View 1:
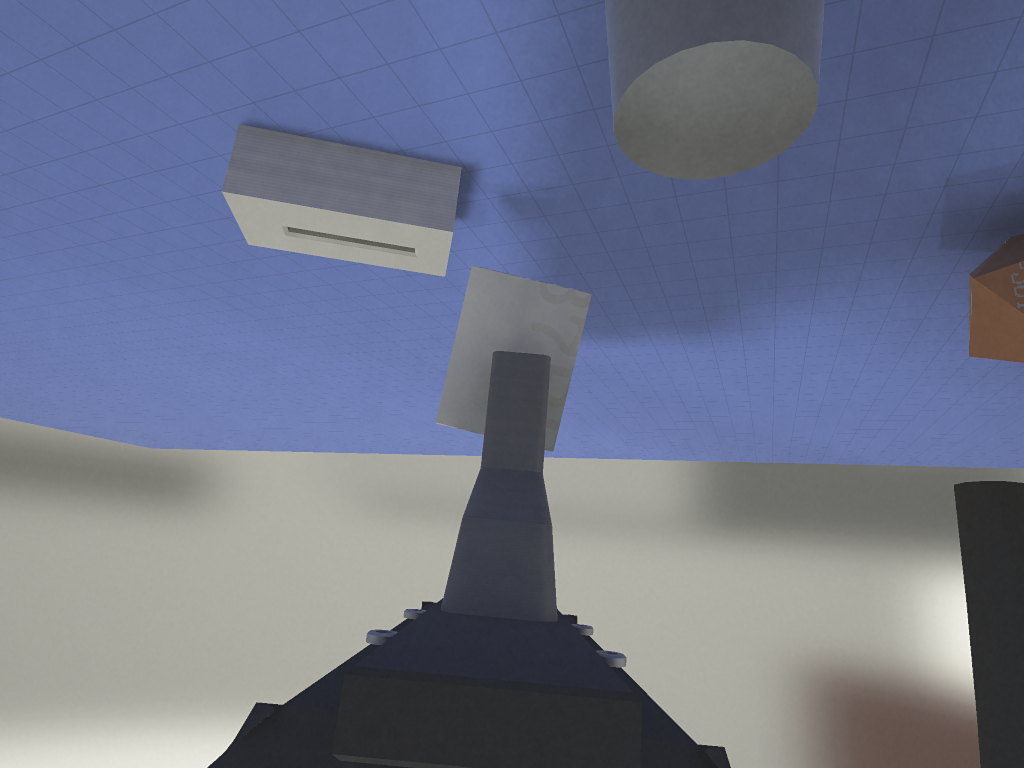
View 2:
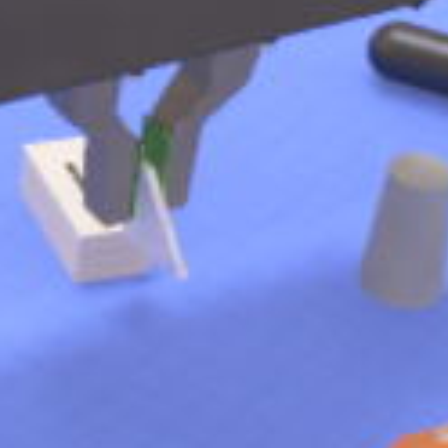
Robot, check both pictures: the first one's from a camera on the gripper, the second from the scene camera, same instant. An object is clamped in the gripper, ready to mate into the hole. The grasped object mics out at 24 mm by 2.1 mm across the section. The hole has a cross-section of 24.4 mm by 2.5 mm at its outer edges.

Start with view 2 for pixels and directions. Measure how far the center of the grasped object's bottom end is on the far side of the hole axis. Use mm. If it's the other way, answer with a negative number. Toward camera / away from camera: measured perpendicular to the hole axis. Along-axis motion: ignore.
-30.5
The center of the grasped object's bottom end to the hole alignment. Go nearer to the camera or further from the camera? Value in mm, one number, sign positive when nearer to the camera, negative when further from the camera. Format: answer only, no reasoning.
-30.5
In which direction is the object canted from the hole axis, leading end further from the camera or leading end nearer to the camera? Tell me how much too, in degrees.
further, 4°
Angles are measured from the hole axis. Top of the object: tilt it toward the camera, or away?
Away
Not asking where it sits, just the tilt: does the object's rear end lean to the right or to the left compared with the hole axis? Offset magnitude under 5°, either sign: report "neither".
left
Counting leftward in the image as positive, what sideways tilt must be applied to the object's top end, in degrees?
-20°
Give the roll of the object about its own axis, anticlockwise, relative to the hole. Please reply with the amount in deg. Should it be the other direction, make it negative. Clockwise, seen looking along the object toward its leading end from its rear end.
+10
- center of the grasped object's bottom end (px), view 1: (531, 279)
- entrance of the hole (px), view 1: (351, 242)
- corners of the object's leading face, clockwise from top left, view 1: (472, 264), (592, 293), (591, 294), (473, 266)
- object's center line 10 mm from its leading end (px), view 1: (520, 329)
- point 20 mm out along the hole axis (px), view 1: (334, 338)
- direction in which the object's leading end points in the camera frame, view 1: [0.23, -0.97, -0.05]
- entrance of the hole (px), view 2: (86, 187)
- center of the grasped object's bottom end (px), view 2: (156, 257)
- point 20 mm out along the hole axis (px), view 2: (93, 118)
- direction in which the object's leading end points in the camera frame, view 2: [0.26, 0.79, 0.56]
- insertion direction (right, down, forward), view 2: [-0.09, 0.83, 0.55]
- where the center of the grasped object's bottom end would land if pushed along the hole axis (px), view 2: (155, 269)
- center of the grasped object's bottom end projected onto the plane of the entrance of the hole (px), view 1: (533, 263)
